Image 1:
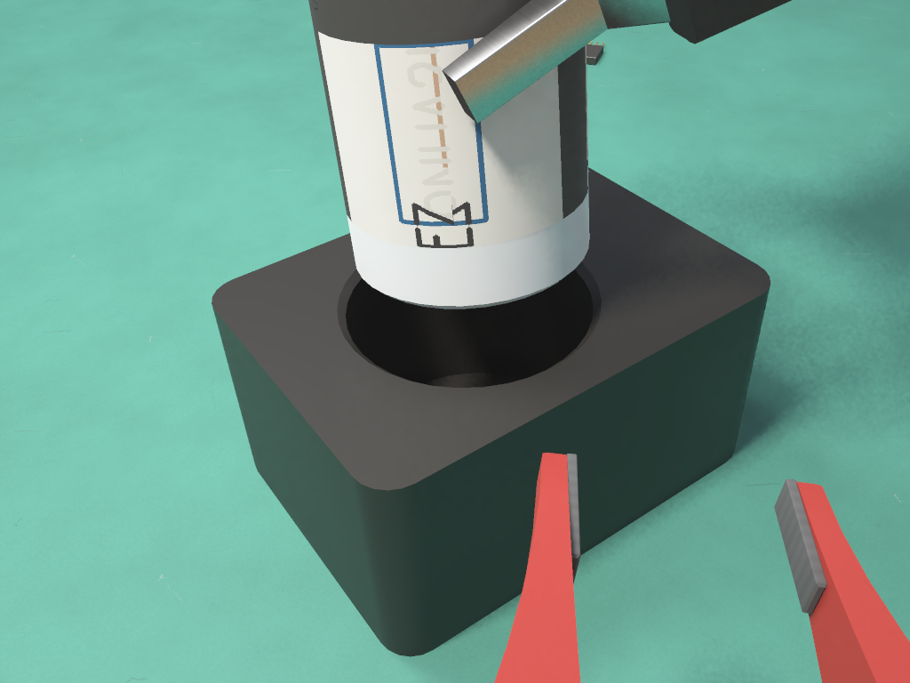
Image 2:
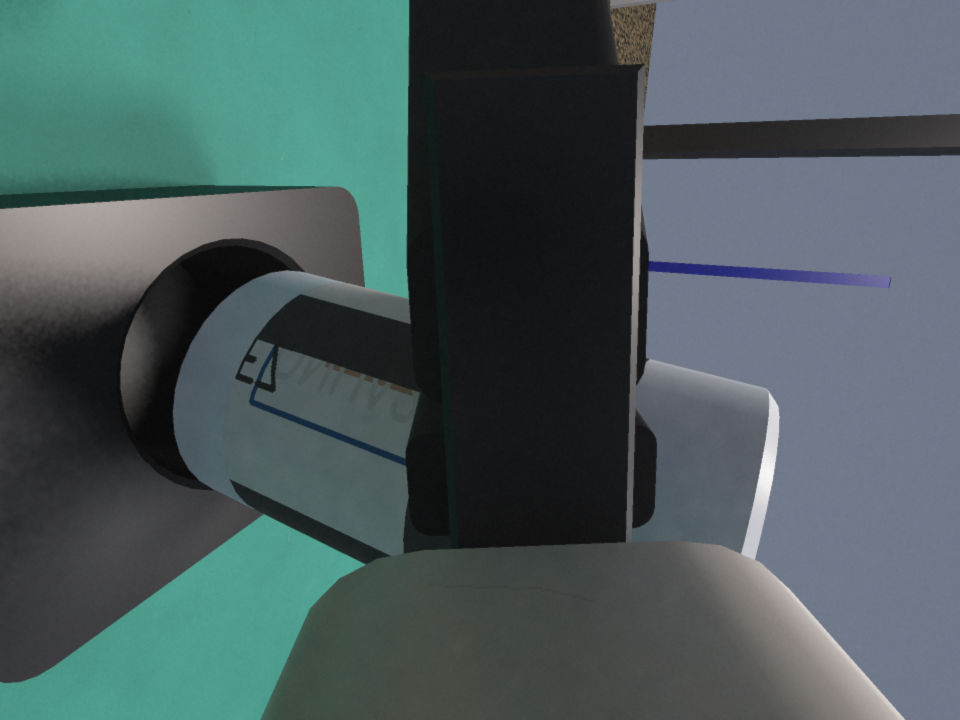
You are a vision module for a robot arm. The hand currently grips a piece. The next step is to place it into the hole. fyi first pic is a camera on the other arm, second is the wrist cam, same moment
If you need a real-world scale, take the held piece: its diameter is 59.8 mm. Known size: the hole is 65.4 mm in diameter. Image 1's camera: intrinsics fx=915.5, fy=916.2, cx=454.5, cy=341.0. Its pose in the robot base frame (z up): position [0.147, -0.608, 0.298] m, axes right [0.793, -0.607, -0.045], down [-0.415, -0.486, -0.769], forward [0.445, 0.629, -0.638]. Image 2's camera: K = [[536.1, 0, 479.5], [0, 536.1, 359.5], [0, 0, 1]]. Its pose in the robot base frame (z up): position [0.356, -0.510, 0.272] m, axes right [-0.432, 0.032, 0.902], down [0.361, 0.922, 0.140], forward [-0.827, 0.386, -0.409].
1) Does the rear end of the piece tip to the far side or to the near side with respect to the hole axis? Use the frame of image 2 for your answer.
Far side
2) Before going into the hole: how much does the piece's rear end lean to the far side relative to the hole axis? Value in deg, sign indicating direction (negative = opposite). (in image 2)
2
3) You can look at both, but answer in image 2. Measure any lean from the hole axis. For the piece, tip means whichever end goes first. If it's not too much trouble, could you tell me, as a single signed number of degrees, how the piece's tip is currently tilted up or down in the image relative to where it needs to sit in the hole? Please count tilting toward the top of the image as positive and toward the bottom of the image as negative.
+6°
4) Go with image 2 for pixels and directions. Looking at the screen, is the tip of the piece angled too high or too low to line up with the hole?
Too high
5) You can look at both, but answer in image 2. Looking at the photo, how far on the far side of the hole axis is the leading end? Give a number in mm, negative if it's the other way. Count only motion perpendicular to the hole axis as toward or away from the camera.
-2
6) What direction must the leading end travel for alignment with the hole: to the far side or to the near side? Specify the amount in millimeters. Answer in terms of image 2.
Far side, 2 mm
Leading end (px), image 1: (471, 251)
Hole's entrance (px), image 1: (468, 298)
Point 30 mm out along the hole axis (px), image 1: (464, 199)
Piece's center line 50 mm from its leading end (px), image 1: (452, 56)
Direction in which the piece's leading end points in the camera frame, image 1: [0.10, 0.83, 0.55]
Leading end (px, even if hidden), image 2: (273, 381)
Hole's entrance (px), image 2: (245, 365)
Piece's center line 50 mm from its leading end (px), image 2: (435, 440)
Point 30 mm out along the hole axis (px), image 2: (330, 382)
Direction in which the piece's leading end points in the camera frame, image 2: [-0.89, -0.25, 0.38]
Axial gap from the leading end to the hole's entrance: 13 mm
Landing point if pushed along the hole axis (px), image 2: (238, 374)
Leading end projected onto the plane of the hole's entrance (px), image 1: (473, 292)
